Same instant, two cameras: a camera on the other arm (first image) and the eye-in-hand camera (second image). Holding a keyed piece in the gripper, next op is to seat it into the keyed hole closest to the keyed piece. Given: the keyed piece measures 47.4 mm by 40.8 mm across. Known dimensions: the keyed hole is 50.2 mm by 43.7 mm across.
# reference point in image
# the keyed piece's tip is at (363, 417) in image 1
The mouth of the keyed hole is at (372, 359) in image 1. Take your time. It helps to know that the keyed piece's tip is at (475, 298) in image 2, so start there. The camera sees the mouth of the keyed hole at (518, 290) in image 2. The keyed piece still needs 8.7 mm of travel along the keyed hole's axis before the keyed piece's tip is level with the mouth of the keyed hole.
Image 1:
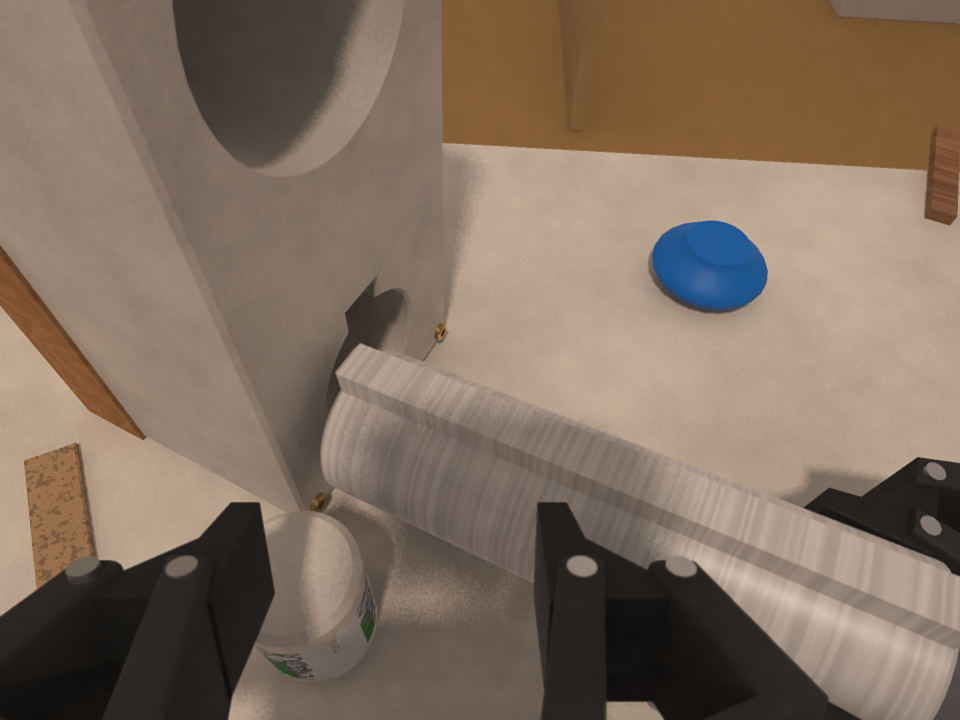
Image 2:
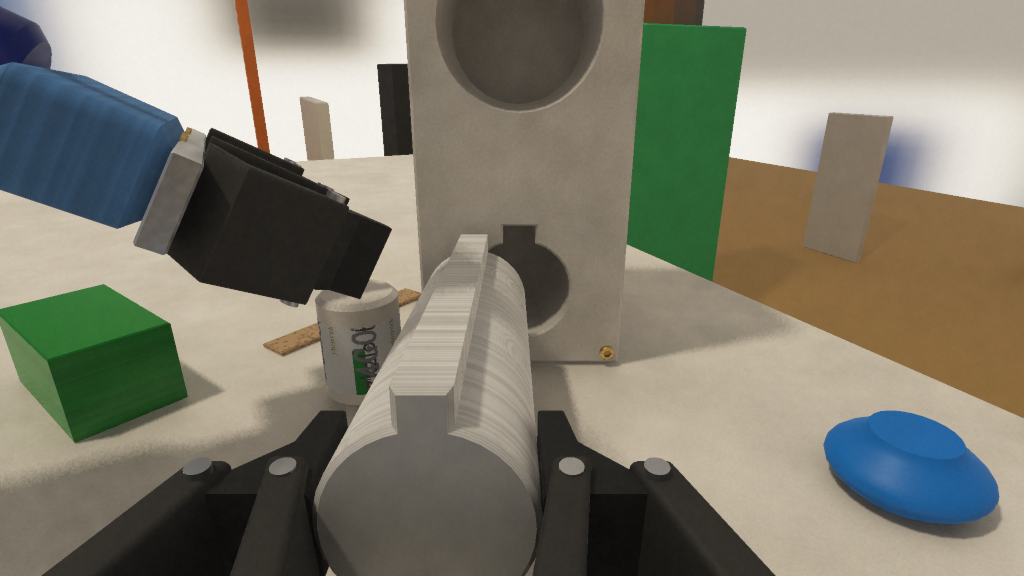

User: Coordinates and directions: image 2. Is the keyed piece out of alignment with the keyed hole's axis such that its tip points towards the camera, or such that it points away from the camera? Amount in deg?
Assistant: 5 degrees away
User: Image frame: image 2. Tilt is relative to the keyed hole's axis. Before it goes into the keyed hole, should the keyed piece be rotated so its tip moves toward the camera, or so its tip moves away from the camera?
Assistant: It should be rotated so its tip moves toward the camera.
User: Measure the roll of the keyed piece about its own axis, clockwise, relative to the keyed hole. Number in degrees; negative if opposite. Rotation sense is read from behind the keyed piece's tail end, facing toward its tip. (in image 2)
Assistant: 0
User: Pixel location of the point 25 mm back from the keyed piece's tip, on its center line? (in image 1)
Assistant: (442, 451)
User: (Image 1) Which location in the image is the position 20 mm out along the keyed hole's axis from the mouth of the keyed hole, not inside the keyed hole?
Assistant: (431, 386)
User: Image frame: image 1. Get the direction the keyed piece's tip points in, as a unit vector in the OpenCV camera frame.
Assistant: [-0.89, -0.33, 0.31]
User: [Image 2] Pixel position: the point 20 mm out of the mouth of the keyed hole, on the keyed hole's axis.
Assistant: (519, 309)
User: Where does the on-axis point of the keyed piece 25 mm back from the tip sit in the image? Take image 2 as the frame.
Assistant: (471, 318)
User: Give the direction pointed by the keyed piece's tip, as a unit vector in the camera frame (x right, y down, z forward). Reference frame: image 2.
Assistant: [0.00, -0.27, 0.96]
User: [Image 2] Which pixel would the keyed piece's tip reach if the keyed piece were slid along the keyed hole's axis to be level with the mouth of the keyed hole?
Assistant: (476, 290)
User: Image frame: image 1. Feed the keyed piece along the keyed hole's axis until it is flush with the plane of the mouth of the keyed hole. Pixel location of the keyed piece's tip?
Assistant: (337, 404)
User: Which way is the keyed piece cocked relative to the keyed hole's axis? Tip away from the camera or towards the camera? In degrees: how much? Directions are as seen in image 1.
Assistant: 5 degrees away
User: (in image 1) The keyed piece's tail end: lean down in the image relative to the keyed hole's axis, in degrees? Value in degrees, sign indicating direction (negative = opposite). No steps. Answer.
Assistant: -2
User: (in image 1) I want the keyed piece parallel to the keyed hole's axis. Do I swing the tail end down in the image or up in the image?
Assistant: down
